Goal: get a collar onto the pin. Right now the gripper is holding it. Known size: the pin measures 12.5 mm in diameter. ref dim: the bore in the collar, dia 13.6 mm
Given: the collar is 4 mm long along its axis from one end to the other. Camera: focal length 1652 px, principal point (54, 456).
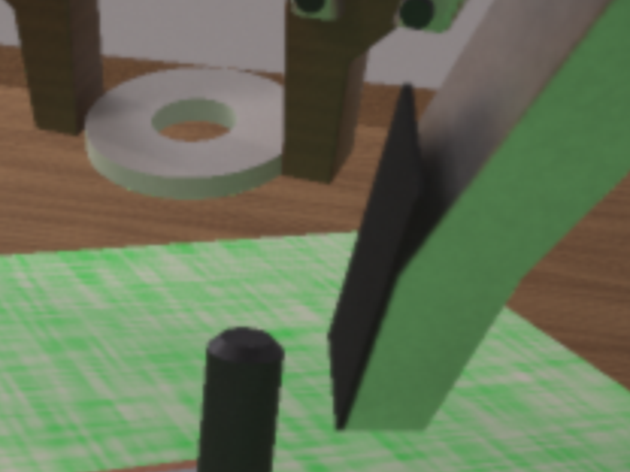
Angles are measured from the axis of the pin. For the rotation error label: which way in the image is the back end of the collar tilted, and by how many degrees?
Left, 4°
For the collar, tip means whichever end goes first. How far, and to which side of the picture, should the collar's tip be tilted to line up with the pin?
4° to the left
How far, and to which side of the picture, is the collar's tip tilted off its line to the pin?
4° to the right
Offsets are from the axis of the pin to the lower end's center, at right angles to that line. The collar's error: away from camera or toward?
Away from the camera.
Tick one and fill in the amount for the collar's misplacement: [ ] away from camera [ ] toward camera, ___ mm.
Away from camera, 11.4 mm
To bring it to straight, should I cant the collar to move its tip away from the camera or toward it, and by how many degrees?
Tip toward the camera, 15°
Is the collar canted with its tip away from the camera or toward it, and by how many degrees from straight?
Tip away from the camera, 15°
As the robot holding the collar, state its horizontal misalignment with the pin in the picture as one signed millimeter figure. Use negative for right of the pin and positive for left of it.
+10.9 mm
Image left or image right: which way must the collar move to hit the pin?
Image right
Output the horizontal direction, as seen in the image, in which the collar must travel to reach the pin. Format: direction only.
right
